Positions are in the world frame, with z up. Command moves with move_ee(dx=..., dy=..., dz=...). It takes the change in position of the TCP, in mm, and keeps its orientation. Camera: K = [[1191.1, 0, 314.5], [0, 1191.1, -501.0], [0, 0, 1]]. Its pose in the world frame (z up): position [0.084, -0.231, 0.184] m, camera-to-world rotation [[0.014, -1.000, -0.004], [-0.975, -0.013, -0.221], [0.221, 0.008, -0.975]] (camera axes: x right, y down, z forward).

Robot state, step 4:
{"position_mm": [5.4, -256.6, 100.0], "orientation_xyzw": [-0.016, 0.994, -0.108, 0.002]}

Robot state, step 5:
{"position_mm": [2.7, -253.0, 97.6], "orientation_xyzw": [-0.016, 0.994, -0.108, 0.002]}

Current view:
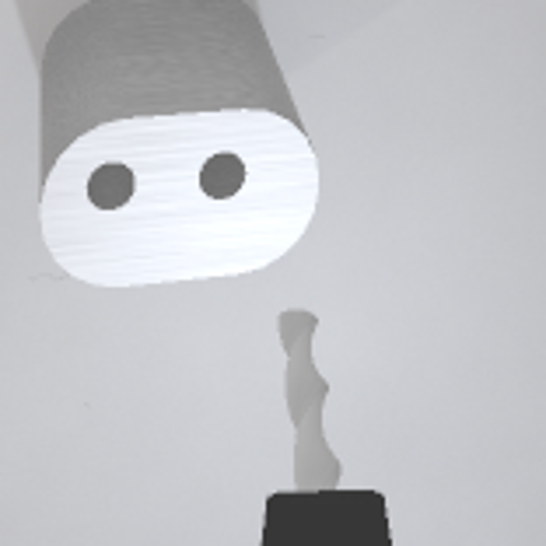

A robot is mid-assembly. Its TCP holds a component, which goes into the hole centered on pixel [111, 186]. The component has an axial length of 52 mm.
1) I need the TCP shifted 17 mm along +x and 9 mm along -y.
move_ee(dx=17.0, dy=-9.0, dz=0.0)

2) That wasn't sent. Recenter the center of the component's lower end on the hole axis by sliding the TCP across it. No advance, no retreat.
move_ee(dx=-0.1, dy=17.6, dz=0.0)

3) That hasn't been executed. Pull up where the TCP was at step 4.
[5.4, -256.6, 100.0]
